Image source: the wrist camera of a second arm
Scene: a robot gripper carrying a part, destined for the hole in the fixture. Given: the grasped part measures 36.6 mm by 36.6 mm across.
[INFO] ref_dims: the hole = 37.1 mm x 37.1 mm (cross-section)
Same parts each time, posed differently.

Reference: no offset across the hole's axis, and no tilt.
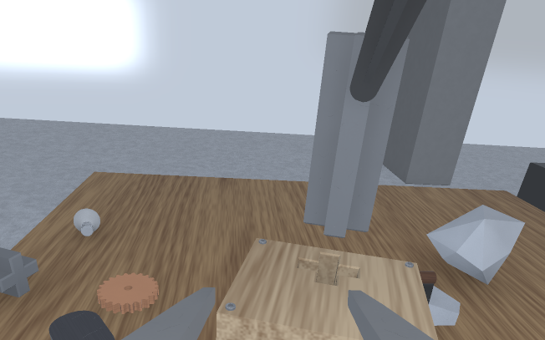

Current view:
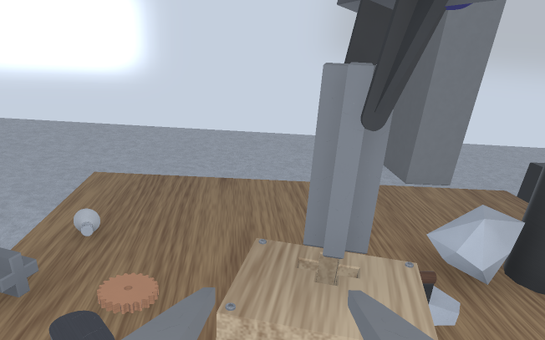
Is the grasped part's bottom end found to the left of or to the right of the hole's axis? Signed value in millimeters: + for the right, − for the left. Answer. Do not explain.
1.9
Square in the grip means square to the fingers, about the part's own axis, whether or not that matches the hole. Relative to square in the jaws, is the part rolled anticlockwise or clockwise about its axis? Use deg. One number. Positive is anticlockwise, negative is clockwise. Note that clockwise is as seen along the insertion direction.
-23
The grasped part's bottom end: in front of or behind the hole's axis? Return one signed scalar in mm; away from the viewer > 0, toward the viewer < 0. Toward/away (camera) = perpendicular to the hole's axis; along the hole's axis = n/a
-2.8
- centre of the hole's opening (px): (328, 267)
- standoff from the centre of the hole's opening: 16.1 mm

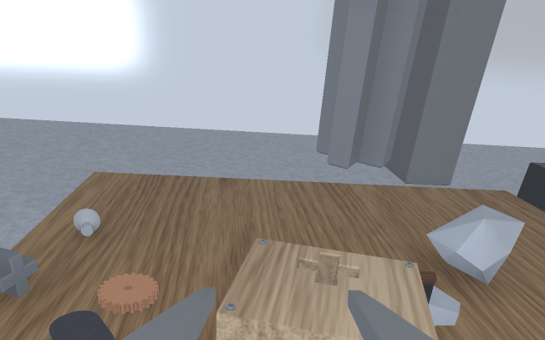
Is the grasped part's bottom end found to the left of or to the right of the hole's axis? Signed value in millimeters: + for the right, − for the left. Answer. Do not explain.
2.5
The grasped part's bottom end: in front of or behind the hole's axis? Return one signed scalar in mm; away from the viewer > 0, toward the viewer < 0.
-3.0
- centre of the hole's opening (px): (328, 267)
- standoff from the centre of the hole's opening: 69.3 mm

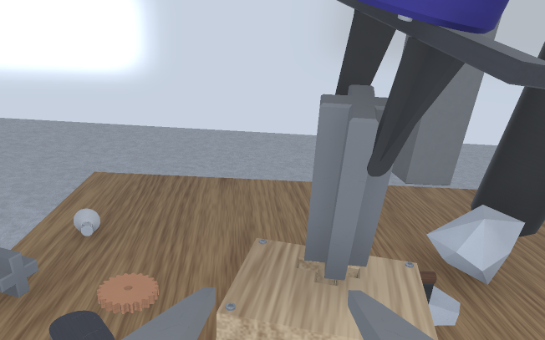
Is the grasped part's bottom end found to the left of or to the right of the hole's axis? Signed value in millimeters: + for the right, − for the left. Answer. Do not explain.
3.0
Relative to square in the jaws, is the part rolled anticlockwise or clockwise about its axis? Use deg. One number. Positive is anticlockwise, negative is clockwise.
-28
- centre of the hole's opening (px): (328, 267)
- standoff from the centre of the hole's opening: 7.1 mm

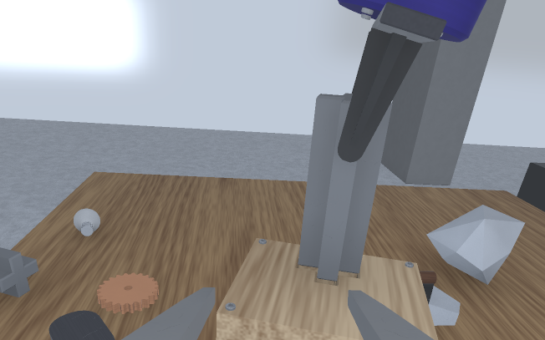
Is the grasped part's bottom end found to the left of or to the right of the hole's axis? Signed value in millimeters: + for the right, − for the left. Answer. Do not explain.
0.0
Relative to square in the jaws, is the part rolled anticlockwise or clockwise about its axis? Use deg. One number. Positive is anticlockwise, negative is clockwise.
0
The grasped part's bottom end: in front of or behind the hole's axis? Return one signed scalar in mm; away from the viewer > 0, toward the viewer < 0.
0.1
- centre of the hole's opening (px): (328, 267)
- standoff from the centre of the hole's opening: 1.3 mm

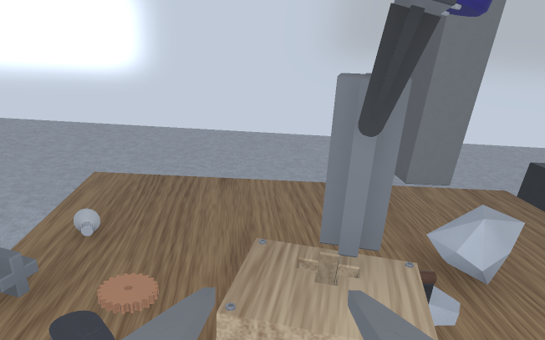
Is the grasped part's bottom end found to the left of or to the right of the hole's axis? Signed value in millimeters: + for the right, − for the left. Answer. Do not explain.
10.3
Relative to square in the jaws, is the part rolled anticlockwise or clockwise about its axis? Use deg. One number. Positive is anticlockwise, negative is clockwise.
0
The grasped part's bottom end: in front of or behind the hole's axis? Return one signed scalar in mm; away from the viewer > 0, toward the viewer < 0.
14.2
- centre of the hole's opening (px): (328, 267)
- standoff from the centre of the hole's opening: 11.5 mm

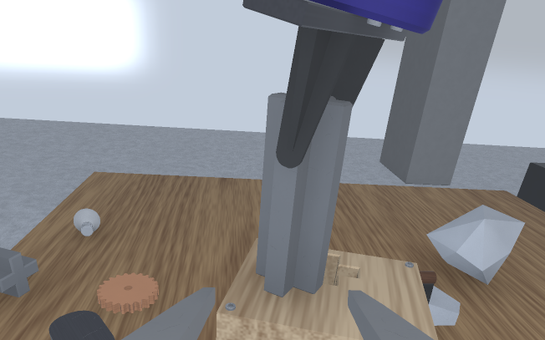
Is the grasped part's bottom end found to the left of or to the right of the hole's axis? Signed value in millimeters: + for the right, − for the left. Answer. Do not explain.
-21.9
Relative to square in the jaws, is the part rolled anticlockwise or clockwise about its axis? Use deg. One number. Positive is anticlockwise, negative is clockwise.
0
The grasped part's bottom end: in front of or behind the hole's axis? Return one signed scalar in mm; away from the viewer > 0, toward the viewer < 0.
-25.0
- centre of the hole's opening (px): (328, 267)
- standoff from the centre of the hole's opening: 1.9 mm

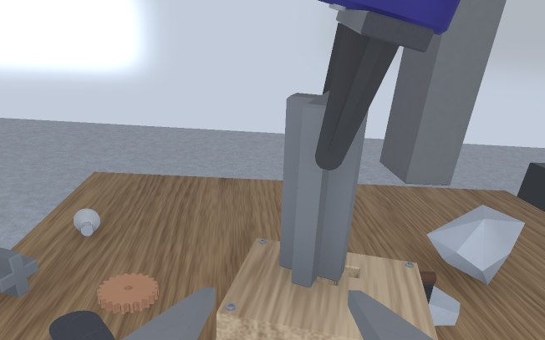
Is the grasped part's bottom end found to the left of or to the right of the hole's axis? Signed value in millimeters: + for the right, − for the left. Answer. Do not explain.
-9.8
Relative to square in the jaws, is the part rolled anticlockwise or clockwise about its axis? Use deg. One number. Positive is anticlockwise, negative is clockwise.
-19
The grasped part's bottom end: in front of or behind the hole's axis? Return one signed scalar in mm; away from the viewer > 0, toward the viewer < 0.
-10.1
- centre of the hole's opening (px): (328, 267)
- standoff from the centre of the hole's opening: 2.2 mm
